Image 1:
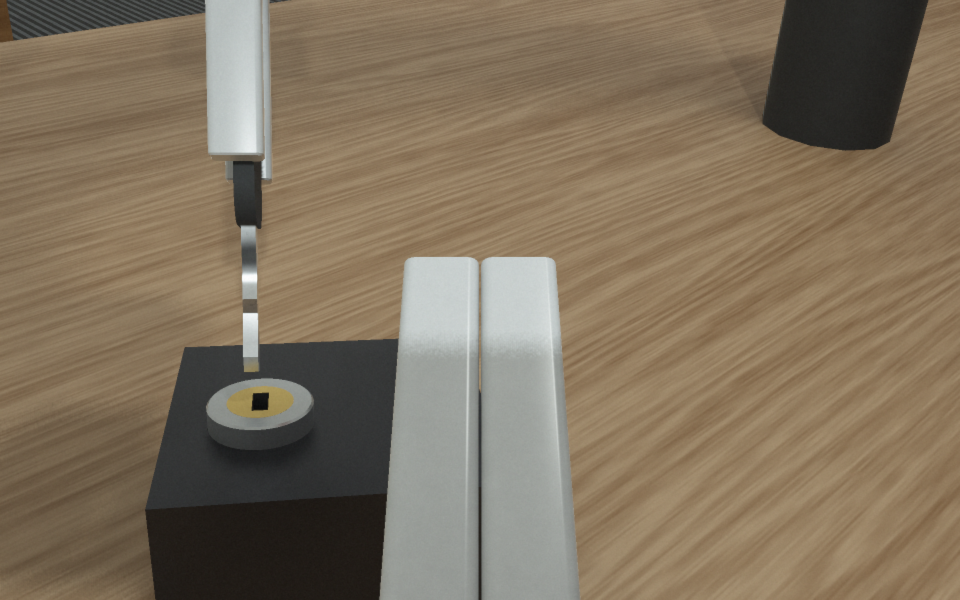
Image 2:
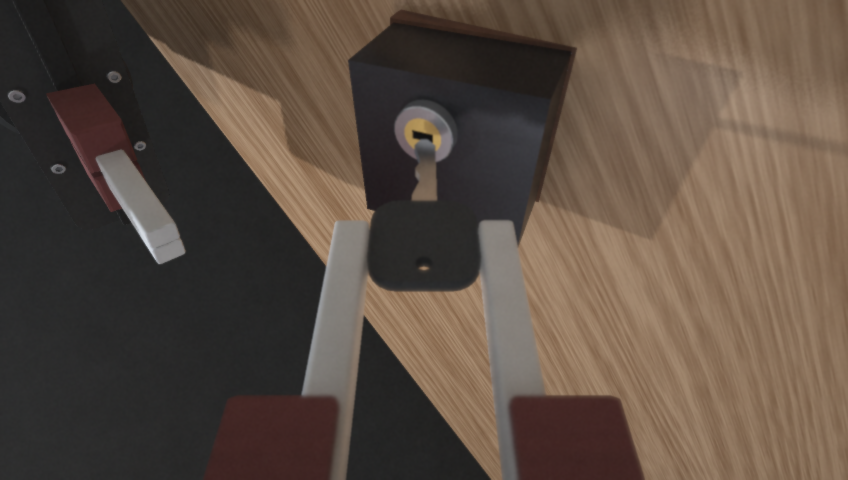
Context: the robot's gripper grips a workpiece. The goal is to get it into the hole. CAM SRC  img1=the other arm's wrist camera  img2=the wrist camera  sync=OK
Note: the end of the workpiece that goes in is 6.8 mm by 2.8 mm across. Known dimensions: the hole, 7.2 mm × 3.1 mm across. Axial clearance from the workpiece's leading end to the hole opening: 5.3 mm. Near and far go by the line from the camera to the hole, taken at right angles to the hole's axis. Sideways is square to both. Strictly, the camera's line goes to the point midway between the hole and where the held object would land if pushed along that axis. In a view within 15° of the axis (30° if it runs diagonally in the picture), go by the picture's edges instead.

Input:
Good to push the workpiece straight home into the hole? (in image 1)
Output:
Not yet. Swing the workpiece's tail end 2 degrees to the left and 23 degrees toward the viewer, pivoting on its leading end. Shift the workpiece 1.3 mm to the right and 2.8 mm toward the viewer. Then push it straight in.
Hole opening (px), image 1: [260, 401]
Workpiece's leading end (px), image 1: [251, 371]
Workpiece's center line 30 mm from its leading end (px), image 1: [249, 218]
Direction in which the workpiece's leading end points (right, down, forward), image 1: [0.02, 1.00, 0.00]
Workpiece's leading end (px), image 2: [424, 143]
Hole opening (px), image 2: [422, 136]
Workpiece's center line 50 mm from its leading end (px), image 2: [424, 269]
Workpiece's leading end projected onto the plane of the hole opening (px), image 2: [430, 134]
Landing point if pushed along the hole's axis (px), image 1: [253, 395]
